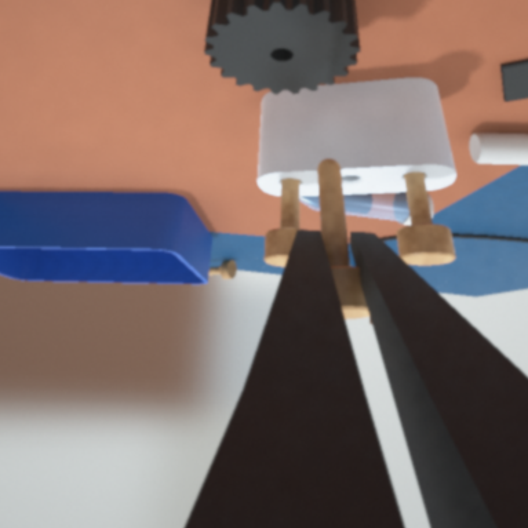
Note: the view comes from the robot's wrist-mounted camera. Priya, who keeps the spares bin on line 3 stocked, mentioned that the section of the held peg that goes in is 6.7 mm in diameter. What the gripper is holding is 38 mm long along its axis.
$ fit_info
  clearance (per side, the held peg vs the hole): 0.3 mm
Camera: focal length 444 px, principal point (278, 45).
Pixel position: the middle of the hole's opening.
(350, 179)

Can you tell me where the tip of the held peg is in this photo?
(328, 159)

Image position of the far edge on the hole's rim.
(350, 183)

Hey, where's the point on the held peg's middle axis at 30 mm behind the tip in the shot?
(337, 277)

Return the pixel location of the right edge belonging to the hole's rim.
(361, 179)

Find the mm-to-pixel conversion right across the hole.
2.9

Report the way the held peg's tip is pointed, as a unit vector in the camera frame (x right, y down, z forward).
[0.00, -0.78, 0.63]

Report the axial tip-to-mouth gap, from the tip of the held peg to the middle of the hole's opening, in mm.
5.7 mm

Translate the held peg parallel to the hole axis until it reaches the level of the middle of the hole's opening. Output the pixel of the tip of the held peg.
(327, 140)

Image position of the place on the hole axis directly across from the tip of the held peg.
(351, 195)

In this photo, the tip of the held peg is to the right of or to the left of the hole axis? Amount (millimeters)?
left, 6.5 mm

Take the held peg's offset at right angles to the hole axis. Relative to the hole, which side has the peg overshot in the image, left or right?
Left

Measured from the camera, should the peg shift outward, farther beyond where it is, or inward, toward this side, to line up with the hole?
Outward

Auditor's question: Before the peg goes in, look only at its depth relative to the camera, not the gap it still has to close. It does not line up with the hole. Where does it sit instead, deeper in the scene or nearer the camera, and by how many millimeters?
Nearer the camera, 31.9 mm

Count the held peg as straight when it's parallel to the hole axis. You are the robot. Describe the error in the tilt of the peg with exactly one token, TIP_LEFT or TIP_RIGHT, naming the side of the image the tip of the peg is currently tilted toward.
TIP_LEFT
